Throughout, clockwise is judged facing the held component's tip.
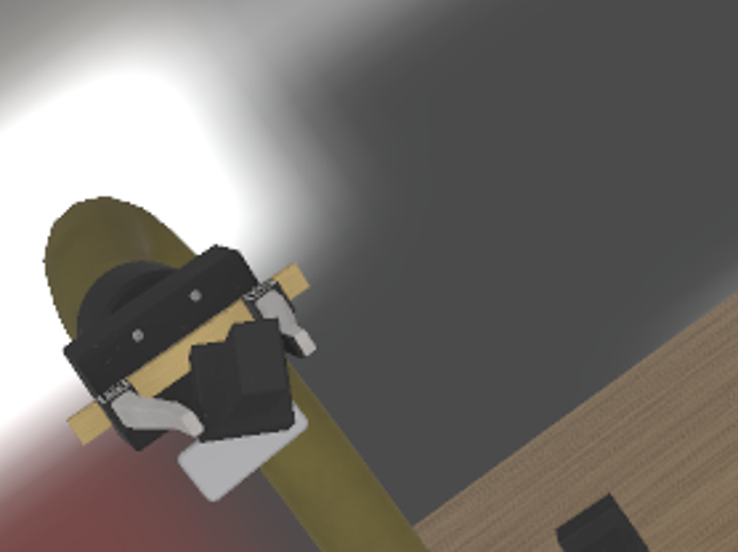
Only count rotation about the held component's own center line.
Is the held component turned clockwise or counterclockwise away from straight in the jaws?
Clockwise
